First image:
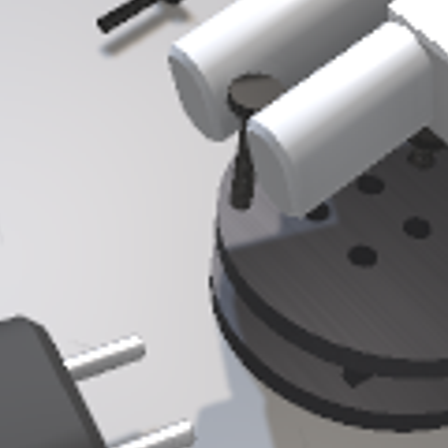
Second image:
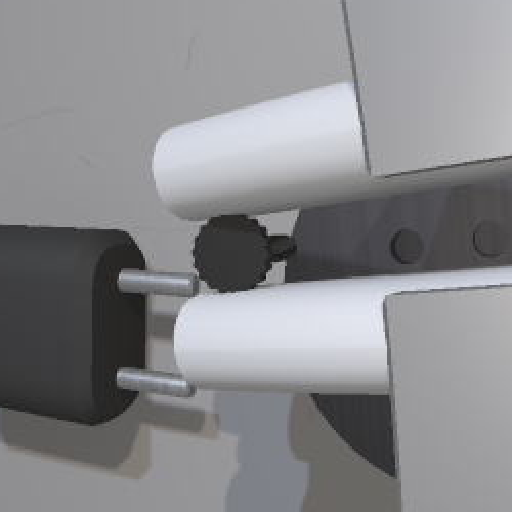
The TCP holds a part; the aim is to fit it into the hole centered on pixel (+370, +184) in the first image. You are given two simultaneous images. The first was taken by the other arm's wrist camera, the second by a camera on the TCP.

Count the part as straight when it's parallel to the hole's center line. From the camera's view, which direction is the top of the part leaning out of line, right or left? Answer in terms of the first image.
Right
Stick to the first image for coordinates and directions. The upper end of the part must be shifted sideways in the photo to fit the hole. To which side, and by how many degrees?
Left, 2°
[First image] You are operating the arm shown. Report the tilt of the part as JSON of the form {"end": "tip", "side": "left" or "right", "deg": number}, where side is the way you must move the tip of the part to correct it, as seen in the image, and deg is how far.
{"end": "tip", "side": "right", "deg": 2}
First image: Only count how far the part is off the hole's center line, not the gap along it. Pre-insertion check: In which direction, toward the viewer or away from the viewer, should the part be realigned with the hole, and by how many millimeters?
Away from the viewer, 19.9 mm
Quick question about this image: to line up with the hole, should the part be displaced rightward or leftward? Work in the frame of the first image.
It should be displaced rightward.
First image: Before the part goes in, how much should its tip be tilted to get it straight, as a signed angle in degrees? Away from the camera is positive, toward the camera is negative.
+2°
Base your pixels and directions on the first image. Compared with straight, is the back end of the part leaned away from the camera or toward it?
Away from the camera
